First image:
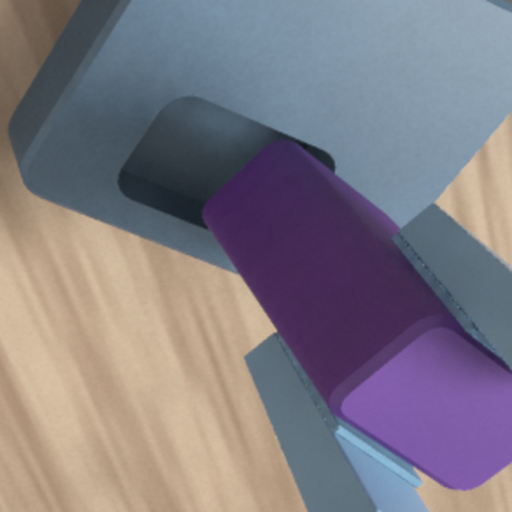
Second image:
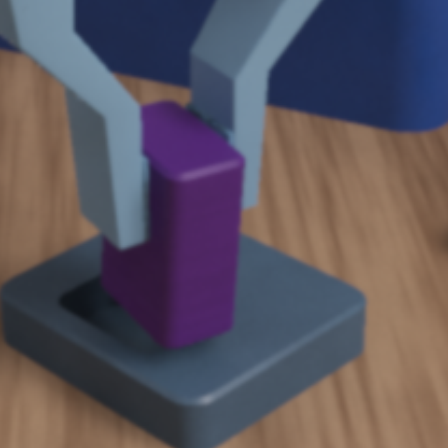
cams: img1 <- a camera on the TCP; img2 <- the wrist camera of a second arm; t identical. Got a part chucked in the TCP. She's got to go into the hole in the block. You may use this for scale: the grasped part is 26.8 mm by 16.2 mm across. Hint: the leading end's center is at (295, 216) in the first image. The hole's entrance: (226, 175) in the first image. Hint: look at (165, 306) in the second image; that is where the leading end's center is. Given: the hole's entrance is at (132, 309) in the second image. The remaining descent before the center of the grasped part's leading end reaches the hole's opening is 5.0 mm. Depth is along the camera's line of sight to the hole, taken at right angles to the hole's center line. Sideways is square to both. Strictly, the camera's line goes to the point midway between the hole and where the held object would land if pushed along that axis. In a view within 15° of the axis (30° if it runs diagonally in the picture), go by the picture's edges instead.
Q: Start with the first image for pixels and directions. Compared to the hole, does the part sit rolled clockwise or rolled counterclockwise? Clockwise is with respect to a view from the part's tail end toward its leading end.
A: Clockwise
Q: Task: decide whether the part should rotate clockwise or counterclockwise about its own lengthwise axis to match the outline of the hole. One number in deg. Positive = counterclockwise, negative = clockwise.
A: 14
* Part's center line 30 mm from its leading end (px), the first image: (415, 366)
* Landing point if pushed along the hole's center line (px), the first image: (282, 197)
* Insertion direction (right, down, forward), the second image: [0.06, 0.86, 0.51]
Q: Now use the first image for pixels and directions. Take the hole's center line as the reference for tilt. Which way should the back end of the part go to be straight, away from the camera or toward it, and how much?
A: Toward the camera, 3 degrees.
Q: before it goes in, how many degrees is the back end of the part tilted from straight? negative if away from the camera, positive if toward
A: -3°
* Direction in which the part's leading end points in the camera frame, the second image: [0.00, 0.84, 0.54]
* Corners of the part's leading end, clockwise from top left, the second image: (101, 283), (164, 265), (232, 330), (166, 352)
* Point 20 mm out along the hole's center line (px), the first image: (280, 261)
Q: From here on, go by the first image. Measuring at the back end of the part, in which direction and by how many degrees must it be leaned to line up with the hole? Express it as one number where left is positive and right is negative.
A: +3°
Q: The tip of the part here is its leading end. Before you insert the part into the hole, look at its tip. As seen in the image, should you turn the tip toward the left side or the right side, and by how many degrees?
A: The right side, 3 degrees
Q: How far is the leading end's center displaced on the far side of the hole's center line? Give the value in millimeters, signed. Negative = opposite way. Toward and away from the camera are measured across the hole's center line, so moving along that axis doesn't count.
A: 8.2
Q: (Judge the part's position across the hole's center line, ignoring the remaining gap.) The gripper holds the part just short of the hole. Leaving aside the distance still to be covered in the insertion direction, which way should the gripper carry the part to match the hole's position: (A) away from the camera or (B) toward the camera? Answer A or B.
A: B
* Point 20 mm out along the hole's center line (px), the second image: (128, 222)
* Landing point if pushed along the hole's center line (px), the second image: (166, 328)
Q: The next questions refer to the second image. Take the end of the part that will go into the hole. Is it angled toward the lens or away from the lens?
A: Away from the lens
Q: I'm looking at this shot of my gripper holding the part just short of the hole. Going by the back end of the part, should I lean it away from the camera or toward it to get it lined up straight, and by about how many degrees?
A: Away from the camera, 2°
